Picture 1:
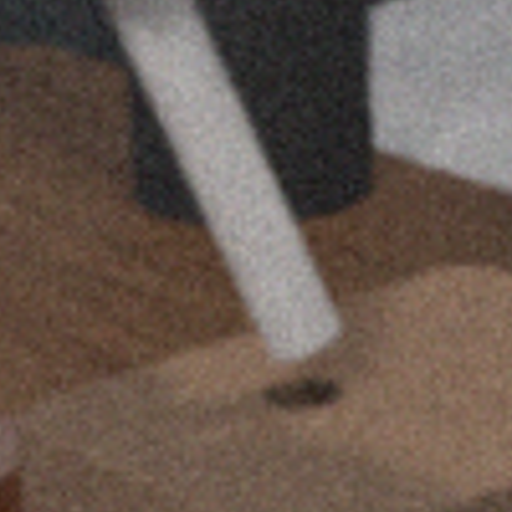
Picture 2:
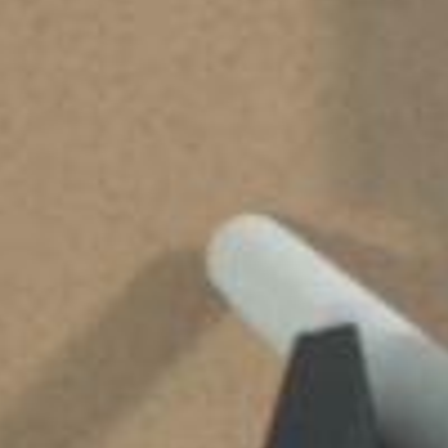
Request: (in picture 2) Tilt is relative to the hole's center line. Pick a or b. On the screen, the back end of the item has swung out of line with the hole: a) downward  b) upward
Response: a

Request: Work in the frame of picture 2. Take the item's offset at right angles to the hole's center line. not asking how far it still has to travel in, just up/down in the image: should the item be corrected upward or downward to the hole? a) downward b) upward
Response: a

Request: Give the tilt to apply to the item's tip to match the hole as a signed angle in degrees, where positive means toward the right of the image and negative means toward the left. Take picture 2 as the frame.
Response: +19°

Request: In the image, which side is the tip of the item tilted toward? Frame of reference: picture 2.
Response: Left

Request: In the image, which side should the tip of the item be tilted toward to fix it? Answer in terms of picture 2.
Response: Right
